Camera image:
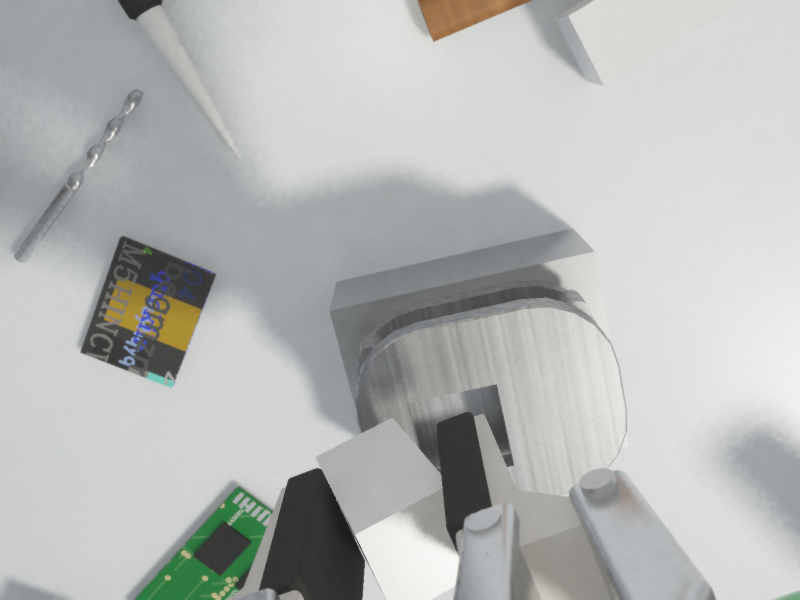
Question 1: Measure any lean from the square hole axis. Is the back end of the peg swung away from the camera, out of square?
No

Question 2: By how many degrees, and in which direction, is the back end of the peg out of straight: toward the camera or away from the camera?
5°, toward the camera

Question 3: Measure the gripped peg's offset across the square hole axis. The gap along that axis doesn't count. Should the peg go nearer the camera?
Yes

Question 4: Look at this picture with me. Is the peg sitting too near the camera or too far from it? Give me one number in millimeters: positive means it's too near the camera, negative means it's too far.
-1.3 mm

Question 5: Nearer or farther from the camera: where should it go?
nearer

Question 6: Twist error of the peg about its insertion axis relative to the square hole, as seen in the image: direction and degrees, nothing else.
counterclockwise 9°

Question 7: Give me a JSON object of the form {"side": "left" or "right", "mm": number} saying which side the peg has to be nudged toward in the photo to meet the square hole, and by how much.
{"side": "right", "mm": 18.2}

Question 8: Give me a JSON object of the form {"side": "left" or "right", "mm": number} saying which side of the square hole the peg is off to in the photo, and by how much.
{"side": "left", "mm": 18.2}

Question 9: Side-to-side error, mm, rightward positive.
-18.2 mm

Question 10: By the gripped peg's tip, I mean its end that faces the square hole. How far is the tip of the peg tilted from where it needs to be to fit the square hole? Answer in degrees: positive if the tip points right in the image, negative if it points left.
-16°
